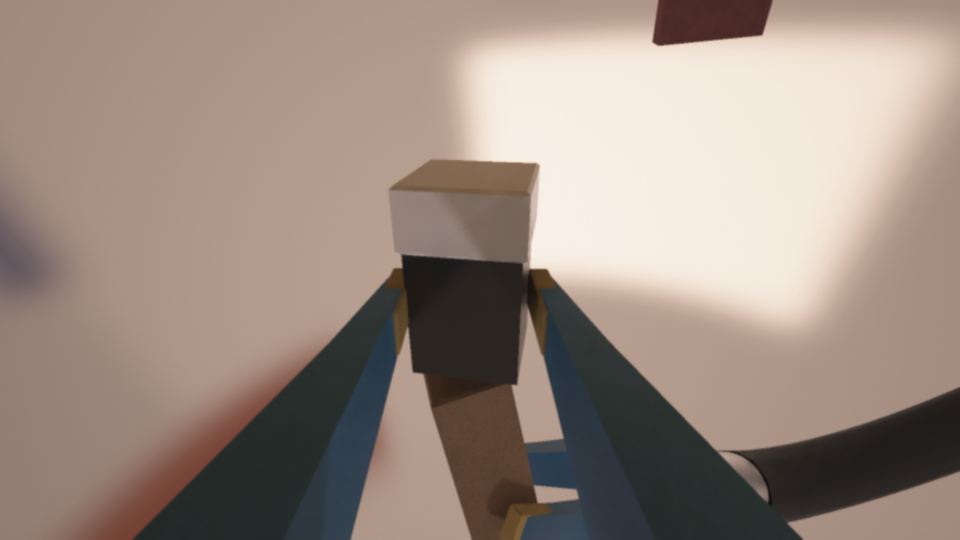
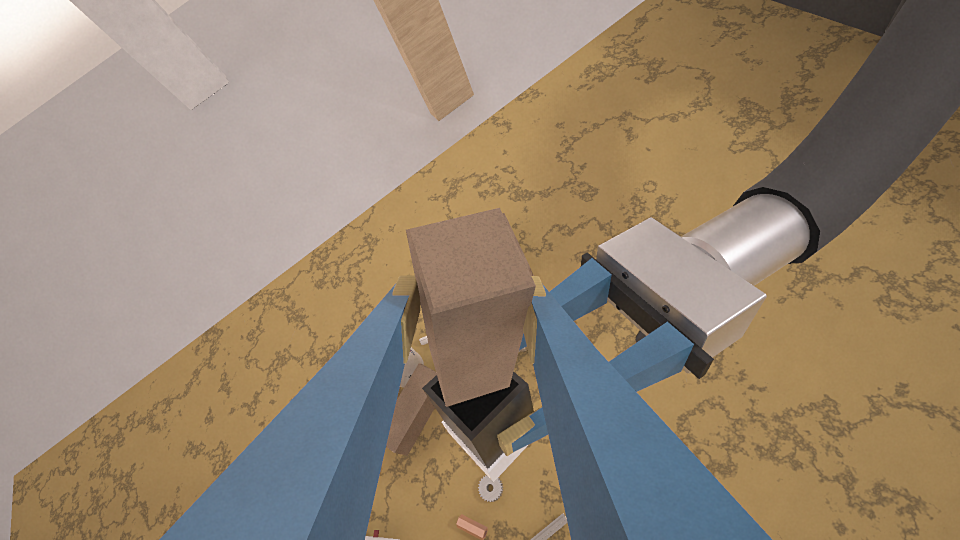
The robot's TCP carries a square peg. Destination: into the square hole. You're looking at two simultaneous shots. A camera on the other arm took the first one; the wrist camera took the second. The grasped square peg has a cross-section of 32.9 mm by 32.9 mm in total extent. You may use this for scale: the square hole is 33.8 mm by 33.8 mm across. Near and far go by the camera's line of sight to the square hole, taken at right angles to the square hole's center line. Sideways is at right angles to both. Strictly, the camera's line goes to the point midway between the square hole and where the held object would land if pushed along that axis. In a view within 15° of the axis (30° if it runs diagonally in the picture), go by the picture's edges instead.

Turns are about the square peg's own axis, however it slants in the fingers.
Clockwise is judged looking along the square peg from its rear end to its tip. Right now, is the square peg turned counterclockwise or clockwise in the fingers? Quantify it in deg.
Counterclockwise, 18°

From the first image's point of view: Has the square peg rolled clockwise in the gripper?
Yes
